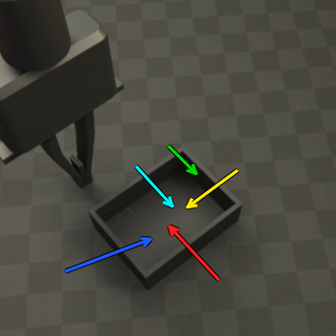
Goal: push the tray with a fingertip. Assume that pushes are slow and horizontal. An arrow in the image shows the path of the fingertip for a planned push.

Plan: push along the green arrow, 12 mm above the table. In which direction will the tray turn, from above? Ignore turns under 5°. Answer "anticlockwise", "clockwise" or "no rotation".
clockwise
